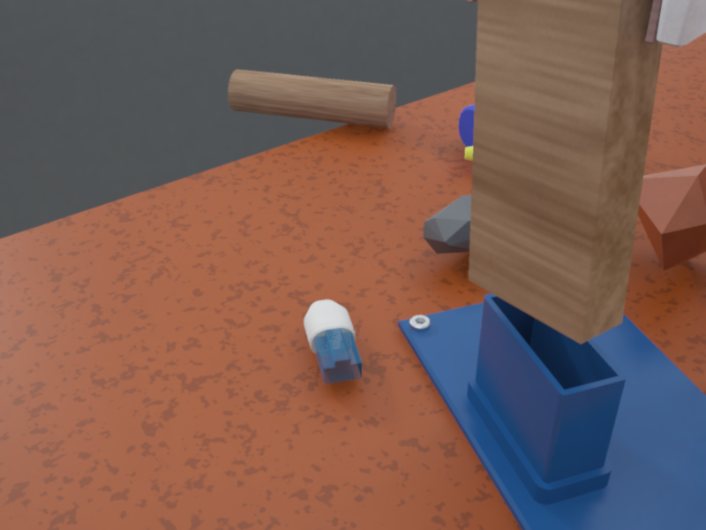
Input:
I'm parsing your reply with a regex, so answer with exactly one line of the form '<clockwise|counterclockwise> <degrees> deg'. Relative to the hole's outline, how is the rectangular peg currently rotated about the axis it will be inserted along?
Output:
counterclockwise 16 deg

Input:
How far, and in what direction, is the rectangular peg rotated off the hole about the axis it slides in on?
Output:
16 degrees counterclockwise

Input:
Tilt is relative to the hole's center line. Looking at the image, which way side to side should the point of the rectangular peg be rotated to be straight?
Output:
Left

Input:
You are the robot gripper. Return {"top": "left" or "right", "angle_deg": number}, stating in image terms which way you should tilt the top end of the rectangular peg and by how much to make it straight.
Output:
{"top": "right", "angle_deg": 3}

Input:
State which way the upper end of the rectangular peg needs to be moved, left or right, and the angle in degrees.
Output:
Right, 3 degrees

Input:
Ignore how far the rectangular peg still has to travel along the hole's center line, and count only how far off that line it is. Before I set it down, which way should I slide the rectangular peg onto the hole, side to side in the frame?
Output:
Right

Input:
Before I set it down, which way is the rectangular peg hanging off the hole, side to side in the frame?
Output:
Left

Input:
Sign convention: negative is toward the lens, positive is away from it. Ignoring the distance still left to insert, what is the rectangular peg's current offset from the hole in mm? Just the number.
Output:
-1.2

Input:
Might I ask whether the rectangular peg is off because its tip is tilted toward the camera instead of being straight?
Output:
Yes
